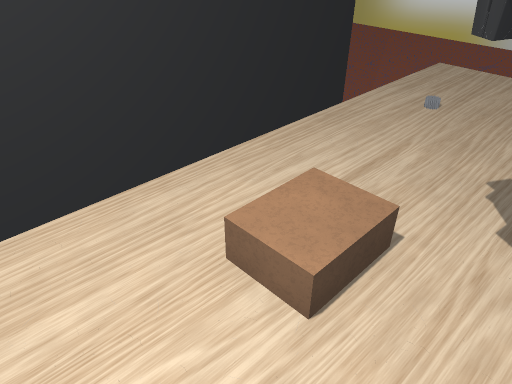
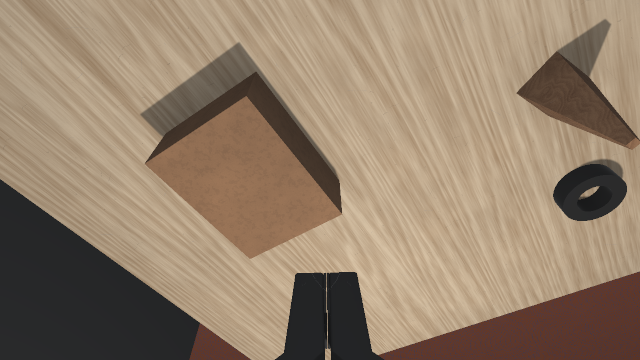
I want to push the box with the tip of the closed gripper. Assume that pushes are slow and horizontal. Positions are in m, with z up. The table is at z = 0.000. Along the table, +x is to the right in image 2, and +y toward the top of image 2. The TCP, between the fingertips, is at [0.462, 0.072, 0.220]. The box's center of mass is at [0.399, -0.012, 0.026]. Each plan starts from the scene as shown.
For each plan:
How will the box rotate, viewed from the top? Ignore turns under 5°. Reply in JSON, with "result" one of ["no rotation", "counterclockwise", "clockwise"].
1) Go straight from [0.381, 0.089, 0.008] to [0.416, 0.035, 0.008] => {"result": "clockwise"}
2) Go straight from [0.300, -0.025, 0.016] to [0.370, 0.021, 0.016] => {"result": "clockwise"}
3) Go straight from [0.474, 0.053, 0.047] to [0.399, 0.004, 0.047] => {"result": "counterclockwise"}
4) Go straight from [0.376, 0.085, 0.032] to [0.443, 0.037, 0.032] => {"result": "clockwise"}
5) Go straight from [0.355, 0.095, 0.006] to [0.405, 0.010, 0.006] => {"result": "clockwise"}
